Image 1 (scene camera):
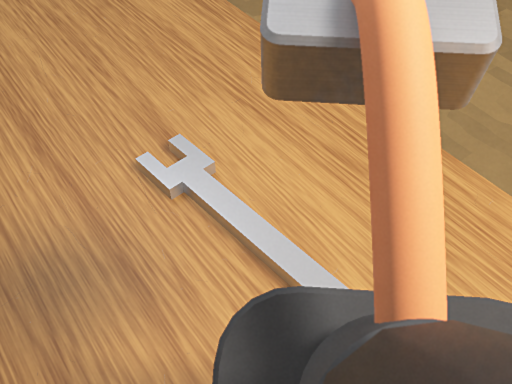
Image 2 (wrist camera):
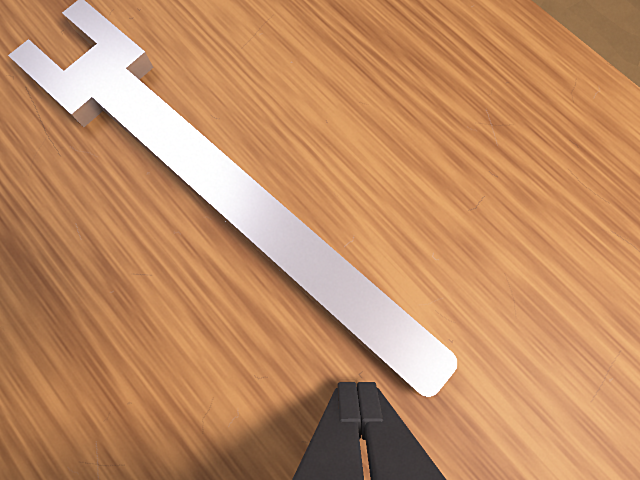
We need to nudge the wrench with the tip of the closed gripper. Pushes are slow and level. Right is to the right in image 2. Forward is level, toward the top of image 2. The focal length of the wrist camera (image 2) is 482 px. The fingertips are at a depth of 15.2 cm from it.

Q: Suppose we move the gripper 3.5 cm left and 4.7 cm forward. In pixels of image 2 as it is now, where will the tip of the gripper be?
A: (251, 247)

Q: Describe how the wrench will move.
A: It slides along with almost no turn.
